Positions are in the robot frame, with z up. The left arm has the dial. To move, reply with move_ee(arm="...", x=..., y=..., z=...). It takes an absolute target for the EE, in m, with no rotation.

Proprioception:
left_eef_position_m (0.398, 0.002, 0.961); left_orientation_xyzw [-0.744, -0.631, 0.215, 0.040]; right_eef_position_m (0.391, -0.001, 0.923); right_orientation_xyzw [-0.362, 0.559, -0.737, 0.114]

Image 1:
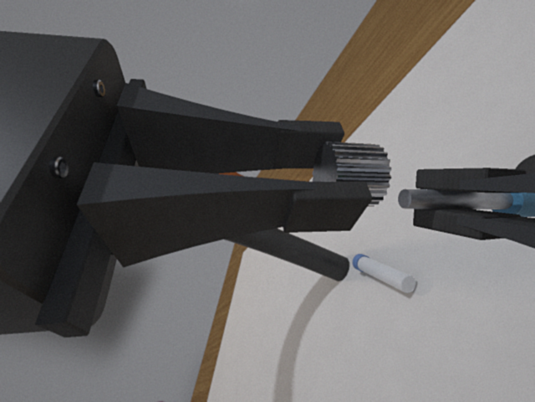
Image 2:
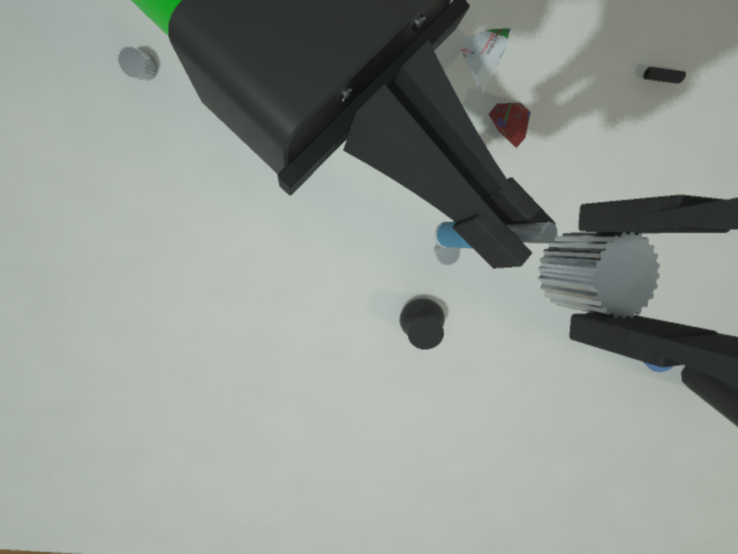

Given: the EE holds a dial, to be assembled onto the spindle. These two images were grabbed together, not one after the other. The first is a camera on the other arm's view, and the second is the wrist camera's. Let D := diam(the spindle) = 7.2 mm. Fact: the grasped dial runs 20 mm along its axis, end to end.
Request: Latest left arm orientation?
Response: [-0.744, -0.631, 0.215, 0.040]
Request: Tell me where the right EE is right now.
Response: (0.391, -0.001, 0.923)
